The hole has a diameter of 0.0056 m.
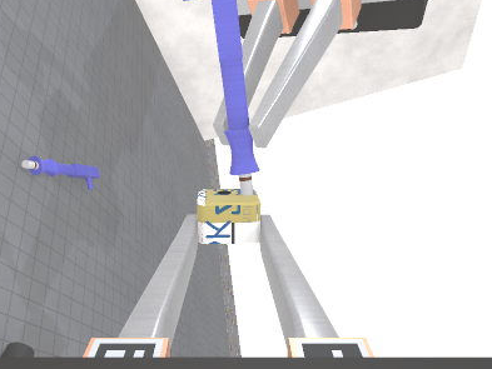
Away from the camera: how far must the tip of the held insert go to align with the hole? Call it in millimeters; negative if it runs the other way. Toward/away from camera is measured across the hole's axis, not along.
3.9

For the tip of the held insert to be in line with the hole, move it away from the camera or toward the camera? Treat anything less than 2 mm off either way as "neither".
Away

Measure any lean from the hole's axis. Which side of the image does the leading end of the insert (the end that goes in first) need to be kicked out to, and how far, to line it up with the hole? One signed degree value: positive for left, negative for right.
7°

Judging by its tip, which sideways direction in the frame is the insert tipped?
Right

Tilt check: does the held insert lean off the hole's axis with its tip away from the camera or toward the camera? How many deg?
Away, 2°

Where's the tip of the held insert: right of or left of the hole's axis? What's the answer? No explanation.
Right

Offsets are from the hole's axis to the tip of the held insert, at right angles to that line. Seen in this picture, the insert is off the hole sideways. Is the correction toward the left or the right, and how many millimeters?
Toward the left, 9.2 mm

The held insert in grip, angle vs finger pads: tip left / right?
Right
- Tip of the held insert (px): (247, 193)
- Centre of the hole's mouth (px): (224, 192)
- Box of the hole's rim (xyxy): [217, 190, 231, 194]
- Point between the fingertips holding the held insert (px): (239, 136)
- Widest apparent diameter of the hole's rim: 14 px
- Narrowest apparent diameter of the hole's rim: 3 px
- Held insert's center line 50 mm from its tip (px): (230, 56)
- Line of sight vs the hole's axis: 75°
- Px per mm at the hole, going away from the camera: 0.6

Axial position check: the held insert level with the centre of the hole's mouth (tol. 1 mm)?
Yes
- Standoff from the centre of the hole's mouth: 0.5 mm
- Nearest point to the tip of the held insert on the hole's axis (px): (224, 191)
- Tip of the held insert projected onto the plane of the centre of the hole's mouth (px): (247, 195)
